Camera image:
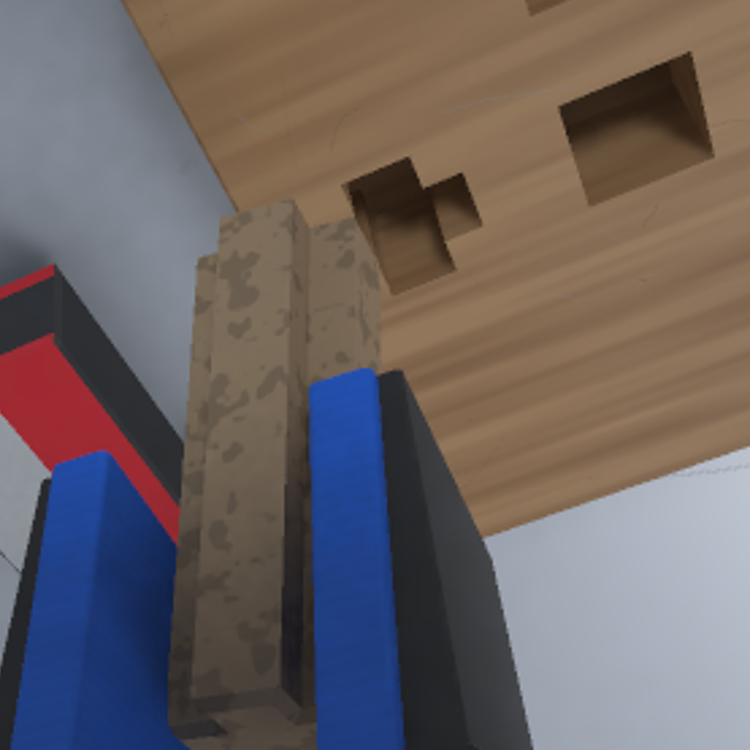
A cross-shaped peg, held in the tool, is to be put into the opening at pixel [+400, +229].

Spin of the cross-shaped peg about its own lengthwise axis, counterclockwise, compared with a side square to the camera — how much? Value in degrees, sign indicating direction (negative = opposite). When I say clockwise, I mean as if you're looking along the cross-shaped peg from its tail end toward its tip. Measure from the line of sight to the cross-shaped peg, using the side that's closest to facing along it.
23

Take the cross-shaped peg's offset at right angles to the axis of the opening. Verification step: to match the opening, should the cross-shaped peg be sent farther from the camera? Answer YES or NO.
YES

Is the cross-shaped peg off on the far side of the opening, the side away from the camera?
No

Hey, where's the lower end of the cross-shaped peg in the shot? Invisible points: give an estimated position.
x=288, y=254

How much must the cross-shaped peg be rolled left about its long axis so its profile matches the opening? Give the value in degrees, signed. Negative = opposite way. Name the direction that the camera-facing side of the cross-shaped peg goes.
0

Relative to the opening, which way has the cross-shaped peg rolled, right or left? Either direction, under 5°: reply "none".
none

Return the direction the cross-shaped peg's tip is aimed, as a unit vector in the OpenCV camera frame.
[0.04, -0.86, 0.51]

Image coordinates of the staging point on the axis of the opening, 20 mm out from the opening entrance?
x=435, y=356

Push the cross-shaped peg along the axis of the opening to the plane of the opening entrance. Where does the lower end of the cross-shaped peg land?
x=276, y=183

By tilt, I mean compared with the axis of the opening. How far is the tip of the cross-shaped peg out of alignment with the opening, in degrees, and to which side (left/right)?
10 degrees, right

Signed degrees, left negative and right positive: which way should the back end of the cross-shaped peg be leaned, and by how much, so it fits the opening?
+10°

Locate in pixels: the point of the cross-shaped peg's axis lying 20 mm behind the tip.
x=283, y=433

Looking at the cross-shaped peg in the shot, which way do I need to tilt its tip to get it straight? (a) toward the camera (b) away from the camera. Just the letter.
b

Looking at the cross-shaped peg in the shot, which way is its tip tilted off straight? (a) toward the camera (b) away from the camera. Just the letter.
a

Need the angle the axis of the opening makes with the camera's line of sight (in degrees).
37°
